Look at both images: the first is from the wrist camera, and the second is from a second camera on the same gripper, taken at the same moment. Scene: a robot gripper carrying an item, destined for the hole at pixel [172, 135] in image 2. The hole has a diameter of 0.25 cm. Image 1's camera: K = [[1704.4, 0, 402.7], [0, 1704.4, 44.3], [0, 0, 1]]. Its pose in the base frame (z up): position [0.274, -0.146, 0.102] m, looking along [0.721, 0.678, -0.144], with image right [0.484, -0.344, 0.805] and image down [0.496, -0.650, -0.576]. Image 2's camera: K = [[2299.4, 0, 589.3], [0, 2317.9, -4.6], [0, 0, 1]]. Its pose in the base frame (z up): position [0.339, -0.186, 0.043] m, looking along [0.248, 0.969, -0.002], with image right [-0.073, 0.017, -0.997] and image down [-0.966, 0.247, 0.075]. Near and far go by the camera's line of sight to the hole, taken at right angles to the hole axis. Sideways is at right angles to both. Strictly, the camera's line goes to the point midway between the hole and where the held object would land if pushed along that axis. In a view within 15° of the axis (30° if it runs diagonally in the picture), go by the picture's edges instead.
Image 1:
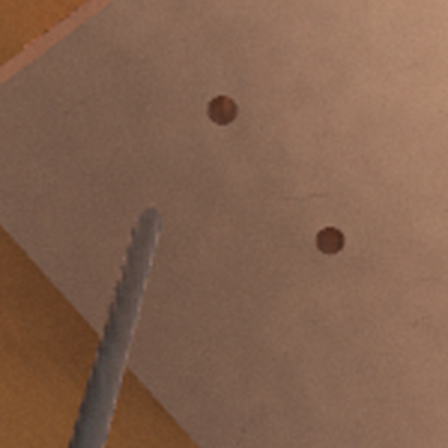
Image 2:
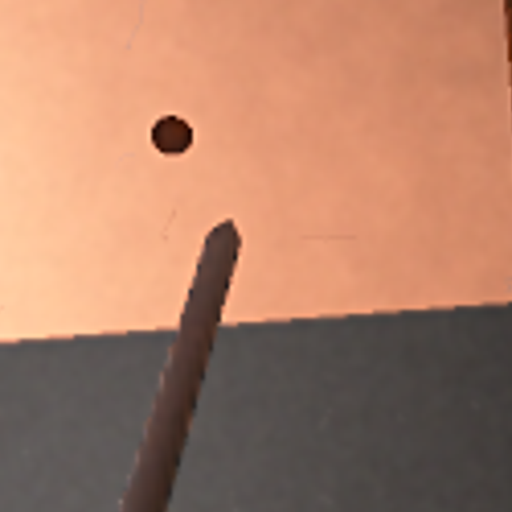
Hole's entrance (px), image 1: (222, 110)
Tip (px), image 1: (153, 205)
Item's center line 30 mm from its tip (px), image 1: (95, 414)
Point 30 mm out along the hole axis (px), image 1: (194, 272)
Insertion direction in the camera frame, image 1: [-0.04, -0.30, 0.95]
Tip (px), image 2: (229, 220)
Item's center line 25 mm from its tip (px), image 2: (161, 447)
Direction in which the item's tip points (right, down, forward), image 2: [-0.03, -0.30, 0.95]
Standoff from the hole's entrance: 12.9 mm
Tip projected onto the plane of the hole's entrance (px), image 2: (257, 136)
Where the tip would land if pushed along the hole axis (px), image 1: (169, 142)

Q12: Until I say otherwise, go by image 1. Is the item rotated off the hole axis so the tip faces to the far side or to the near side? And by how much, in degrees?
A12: 0°

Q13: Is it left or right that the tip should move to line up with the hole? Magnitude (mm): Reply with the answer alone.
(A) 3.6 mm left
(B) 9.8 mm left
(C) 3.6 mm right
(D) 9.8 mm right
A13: C
